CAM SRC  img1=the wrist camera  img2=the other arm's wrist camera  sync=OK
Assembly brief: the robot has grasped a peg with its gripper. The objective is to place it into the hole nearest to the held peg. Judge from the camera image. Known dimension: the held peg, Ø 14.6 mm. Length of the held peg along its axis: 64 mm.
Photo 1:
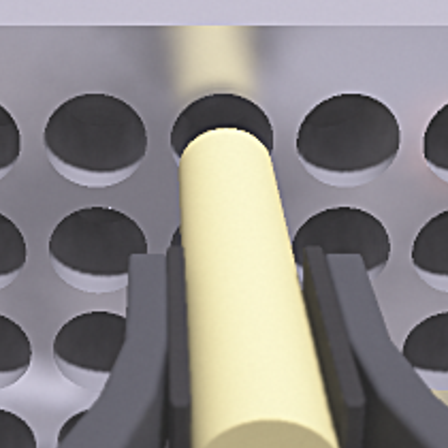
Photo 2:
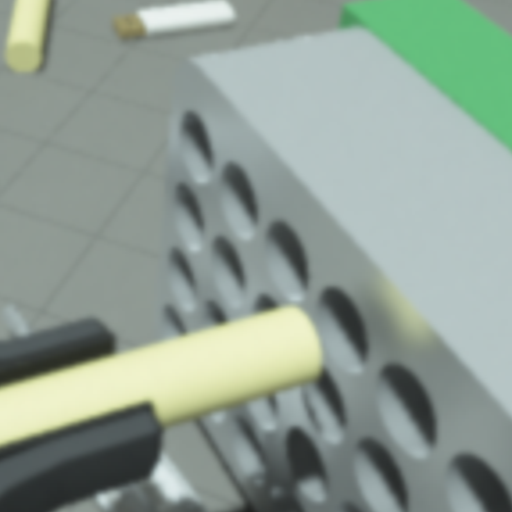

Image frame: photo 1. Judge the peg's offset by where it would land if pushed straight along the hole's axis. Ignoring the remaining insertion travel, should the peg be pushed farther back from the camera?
No.
